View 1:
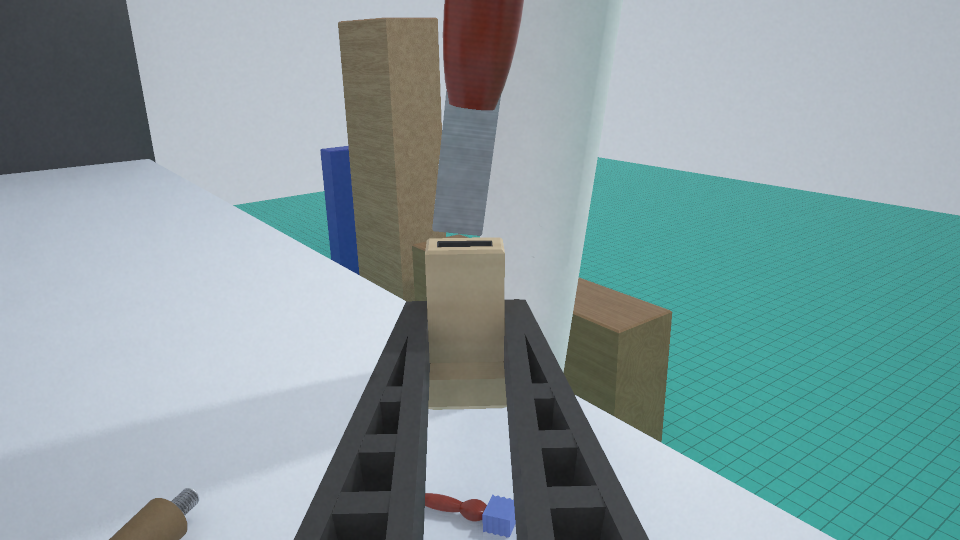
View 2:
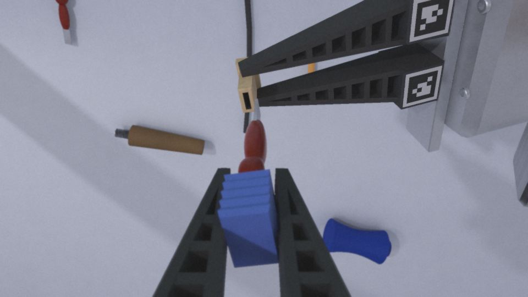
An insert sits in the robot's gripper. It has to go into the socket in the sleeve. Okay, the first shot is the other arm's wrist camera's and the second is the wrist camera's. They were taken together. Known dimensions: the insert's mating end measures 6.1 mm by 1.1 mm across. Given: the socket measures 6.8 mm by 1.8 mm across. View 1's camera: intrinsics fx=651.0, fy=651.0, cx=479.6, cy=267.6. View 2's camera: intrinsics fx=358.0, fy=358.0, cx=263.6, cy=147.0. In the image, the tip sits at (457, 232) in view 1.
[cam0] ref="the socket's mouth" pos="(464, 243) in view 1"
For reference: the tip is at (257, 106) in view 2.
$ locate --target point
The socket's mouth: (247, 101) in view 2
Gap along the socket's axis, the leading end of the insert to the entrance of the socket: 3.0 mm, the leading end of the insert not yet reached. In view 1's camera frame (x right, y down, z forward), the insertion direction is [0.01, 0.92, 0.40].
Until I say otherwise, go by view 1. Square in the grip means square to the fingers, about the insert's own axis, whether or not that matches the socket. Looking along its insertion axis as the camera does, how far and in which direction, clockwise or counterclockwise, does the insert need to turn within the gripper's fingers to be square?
It needs to turn 10° clockwise in the fingers.

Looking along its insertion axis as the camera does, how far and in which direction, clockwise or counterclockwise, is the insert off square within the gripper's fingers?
It's 10° counterclockwise off square in the fingers.

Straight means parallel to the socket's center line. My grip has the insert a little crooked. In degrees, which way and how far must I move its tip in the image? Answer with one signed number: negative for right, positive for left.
-8°

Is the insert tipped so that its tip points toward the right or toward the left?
Its tip points toward the left.

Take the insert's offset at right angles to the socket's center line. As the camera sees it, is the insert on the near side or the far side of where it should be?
the near side

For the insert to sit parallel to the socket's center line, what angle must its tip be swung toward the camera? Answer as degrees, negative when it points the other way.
1

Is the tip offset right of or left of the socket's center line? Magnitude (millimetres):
left, 0.9 mm

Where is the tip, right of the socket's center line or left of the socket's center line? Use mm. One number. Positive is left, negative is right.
0.9

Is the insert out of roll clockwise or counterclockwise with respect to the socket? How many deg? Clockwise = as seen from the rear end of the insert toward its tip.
0°
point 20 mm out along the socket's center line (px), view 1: (461, 83)
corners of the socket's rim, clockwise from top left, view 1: (438, 241), (490, 240), (491, 245), (438, 246)
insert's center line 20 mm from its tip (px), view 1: (477, 61)
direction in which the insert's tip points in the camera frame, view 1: [-0.12, 0.91, 0.40]
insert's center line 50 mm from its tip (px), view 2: (252, 196)
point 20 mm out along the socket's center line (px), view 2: (244, 134)
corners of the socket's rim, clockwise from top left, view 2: (242, 93), (247, 92), (251, 108), (246, 109)
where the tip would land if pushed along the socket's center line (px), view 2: (257, 101)
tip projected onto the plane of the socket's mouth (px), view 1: (457, 255)
